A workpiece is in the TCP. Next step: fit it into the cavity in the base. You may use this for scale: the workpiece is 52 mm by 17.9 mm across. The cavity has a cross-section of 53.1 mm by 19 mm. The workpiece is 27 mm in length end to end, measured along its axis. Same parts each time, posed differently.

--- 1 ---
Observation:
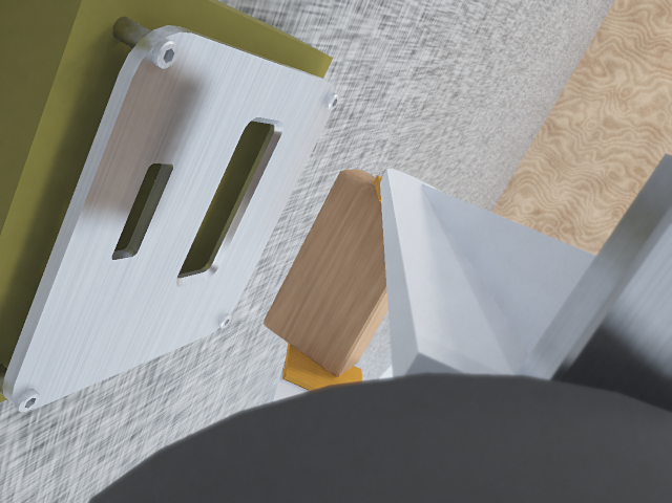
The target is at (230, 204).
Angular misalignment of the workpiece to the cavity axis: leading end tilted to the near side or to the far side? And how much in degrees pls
1° to the far side

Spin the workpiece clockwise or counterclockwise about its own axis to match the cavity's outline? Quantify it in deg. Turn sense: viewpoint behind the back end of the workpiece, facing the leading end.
0°

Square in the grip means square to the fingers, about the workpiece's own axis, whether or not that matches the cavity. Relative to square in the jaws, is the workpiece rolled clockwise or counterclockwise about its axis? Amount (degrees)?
0°

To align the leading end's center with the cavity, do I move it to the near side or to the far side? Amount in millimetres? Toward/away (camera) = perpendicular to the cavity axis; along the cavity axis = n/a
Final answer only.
1 mm to the near side

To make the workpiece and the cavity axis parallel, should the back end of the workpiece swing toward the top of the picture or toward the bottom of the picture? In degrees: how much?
0°
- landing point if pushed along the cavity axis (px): (235, 198)

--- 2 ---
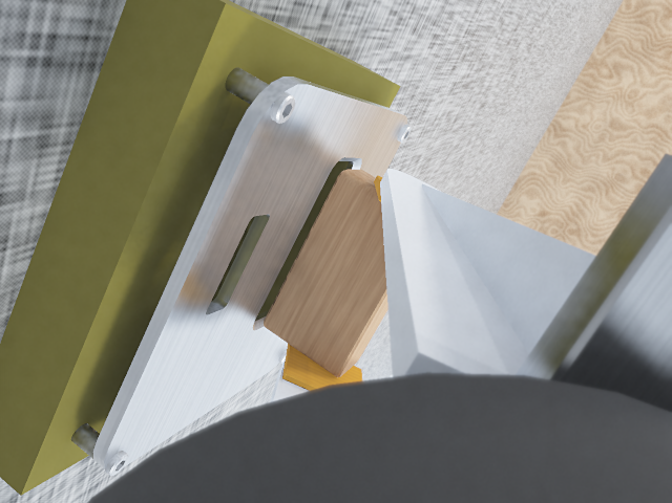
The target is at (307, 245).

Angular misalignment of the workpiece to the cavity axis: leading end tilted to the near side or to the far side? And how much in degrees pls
0°

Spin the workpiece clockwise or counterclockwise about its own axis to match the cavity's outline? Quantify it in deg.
0°

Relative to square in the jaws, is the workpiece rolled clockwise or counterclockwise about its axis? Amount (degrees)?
0°

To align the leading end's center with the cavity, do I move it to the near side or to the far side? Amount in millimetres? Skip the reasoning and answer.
0 mm

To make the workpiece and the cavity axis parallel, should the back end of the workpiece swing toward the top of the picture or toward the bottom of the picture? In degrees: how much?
0°
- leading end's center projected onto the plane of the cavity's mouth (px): (307, 245)

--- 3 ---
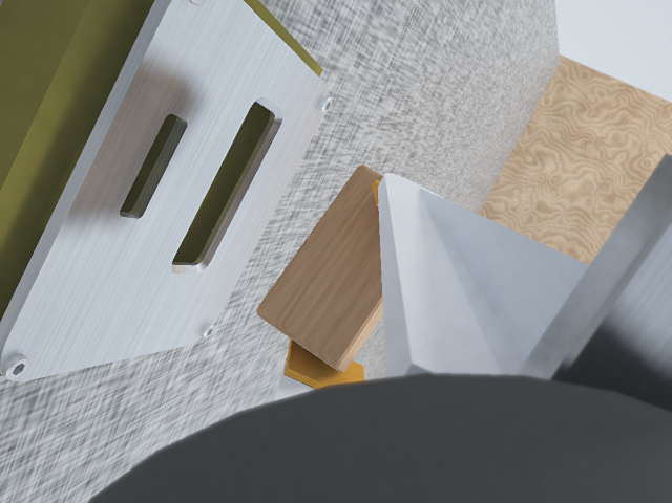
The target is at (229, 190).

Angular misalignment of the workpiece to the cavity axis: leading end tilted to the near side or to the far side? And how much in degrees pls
1° to the near side

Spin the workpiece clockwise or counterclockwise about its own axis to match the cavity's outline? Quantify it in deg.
17° counterclockwise

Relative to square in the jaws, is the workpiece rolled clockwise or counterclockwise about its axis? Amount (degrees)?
27° clockwise

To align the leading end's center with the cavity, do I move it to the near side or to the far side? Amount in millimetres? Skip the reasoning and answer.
3 mm to the near side

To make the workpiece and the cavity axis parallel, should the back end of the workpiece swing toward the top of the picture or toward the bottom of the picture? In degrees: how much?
3° up
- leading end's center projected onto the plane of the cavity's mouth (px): (230, 195)

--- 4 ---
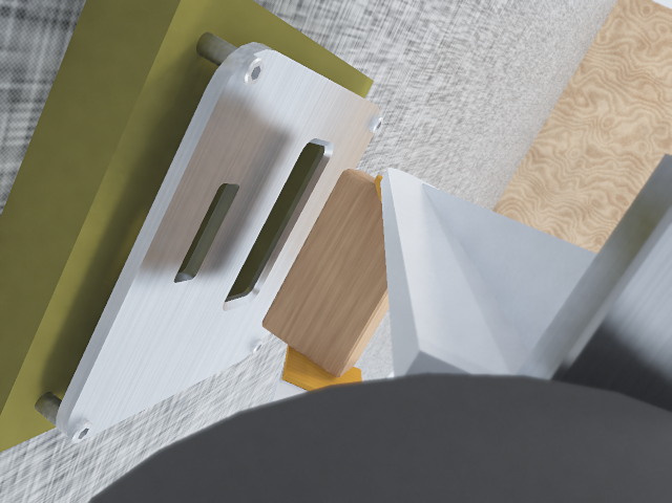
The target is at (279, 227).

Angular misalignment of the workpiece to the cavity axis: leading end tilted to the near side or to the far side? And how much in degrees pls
0°

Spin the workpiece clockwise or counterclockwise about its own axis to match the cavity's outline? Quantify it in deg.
0°

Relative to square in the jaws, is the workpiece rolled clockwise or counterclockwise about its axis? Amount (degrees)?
3° clockwise

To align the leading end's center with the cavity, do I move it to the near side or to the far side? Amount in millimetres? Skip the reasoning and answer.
0 mm

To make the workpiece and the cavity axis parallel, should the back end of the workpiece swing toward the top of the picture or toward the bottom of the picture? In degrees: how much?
0°
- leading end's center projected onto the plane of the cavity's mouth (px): (279, 227)

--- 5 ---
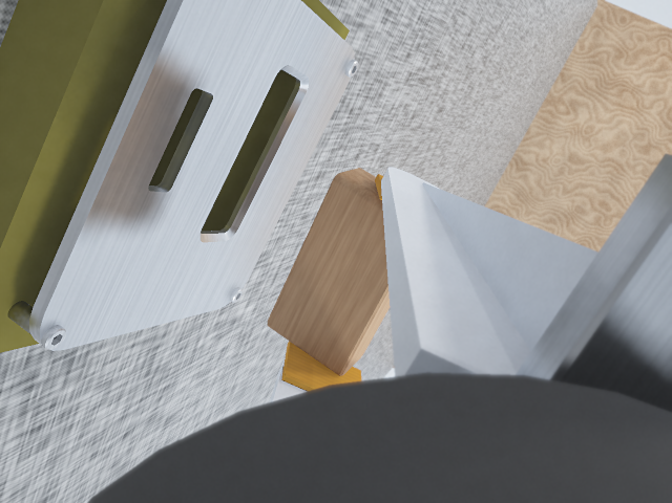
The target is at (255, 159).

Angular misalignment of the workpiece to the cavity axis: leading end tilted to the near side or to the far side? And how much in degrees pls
0°

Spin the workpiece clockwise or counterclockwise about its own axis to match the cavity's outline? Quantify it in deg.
12° clockwise

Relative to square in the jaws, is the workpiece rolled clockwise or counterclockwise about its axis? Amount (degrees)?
7° counterclockwise

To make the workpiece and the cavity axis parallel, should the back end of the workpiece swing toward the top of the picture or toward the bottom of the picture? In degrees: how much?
1° up
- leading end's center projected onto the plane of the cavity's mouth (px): (233, 200)

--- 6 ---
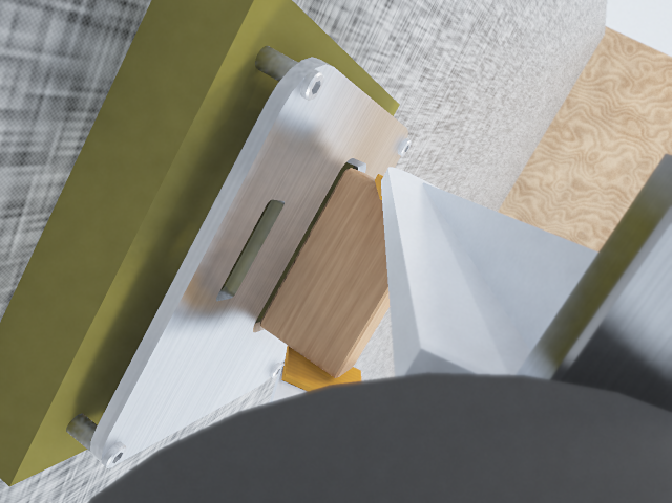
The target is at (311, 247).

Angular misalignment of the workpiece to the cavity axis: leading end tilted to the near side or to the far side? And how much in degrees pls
0°

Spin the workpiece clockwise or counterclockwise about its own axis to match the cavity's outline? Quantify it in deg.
0°

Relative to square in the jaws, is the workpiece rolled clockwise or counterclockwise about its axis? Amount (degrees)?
7° clockwise

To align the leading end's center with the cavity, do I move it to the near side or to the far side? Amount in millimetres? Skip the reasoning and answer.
0 mm

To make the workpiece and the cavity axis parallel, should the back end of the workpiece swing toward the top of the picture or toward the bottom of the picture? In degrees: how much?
0°
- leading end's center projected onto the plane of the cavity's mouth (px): (310, 247)

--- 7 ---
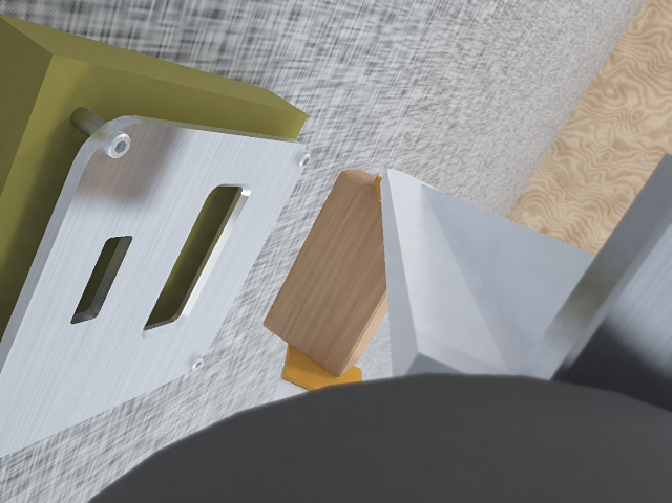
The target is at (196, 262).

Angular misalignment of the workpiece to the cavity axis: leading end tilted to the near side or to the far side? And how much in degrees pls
2° to the near side

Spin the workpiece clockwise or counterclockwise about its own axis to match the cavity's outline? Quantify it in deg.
0°

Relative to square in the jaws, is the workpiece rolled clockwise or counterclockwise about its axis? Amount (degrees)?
0°

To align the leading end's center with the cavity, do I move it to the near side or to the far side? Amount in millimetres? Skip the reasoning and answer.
8 mm to the far side

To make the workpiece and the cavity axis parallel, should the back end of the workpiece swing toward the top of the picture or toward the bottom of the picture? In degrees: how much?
3° down
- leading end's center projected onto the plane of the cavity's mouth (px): (234, 193)
